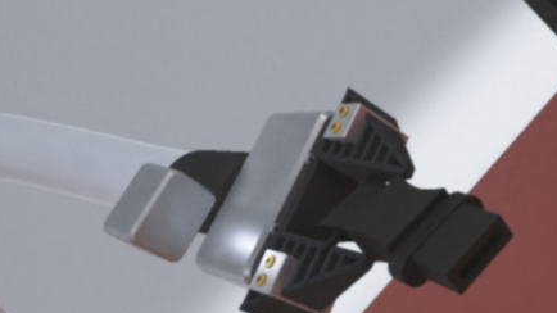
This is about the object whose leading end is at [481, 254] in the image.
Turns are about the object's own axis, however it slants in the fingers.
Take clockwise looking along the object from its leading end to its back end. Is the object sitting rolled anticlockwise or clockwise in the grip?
Clockwise

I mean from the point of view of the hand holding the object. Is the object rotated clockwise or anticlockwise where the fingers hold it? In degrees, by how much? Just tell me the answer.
Anticlockwise, 20°
